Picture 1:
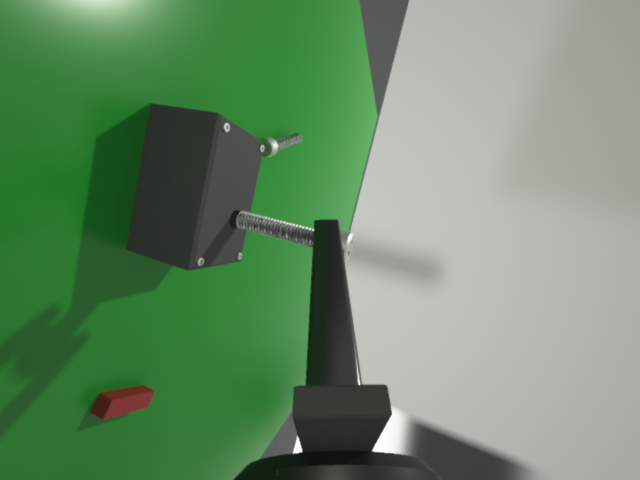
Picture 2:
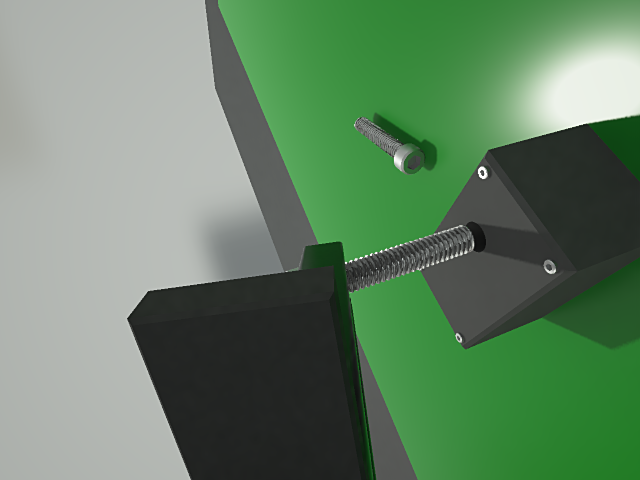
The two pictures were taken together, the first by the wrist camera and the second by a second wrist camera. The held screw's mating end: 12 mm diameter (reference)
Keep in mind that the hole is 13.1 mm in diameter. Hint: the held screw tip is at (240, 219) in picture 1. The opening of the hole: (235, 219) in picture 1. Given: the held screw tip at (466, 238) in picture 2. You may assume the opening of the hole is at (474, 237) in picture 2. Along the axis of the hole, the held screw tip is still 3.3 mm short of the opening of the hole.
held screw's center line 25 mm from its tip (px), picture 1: (273, 228)
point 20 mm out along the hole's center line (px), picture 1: (261, 226)
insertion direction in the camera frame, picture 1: [-0.93, -0.24, 0.27]
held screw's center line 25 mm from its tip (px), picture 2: (413, 256)
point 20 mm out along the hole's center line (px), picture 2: (433, 250)
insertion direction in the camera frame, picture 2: [0.92, -0.28, 0.27]
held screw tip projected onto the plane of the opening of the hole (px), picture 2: (472, 236)
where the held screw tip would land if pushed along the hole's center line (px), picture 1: (236, 218)
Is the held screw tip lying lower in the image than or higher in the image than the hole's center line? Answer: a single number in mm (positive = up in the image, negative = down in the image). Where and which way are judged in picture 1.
0.9
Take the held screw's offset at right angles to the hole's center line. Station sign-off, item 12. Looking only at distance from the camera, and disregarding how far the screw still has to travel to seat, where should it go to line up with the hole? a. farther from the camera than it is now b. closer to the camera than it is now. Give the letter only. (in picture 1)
b
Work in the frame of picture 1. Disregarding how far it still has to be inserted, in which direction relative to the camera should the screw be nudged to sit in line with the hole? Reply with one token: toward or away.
toward
